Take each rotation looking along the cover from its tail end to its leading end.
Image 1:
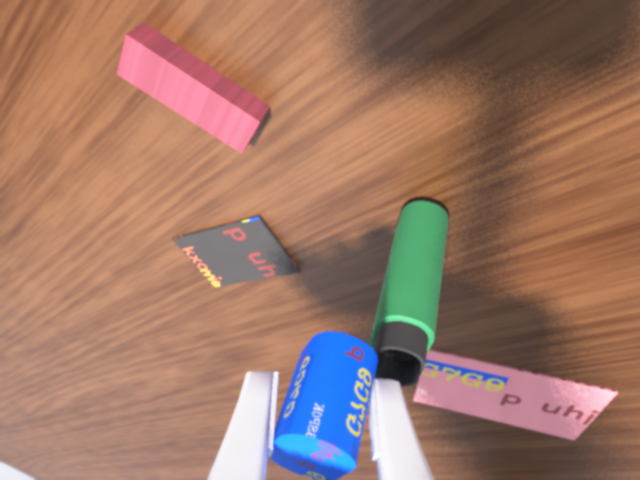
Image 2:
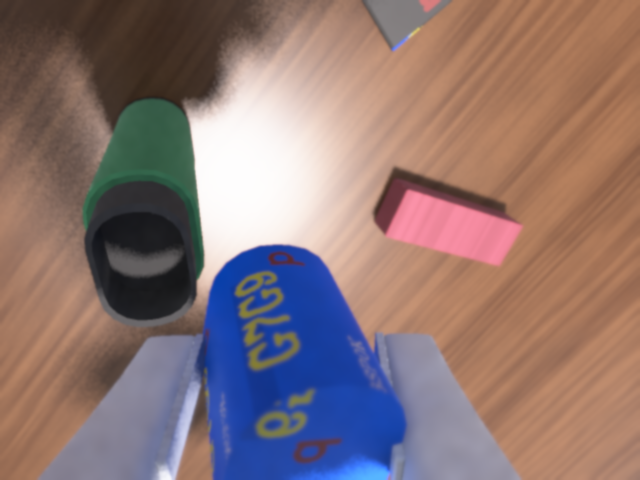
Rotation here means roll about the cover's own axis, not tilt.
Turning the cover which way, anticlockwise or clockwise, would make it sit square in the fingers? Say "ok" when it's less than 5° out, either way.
anticlockwise

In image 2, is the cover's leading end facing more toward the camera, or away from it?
away

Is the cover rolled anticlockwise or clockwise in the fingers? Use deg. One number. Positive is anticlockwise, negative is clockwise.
-13.9
